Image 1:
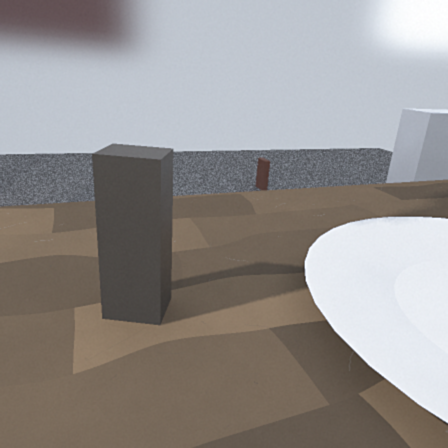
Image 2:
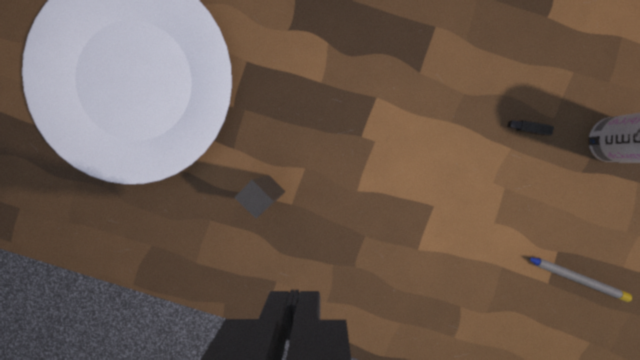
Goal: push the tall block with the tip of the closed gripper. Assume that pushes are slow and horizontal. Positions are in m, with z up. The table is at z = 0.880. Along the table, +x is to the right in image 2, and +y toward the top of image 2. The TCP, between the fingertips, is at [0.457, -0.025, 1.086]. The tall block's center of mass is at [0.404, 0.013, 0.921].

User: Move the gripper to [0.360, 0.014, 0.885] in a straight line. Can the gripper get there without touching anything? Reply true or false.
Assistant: false
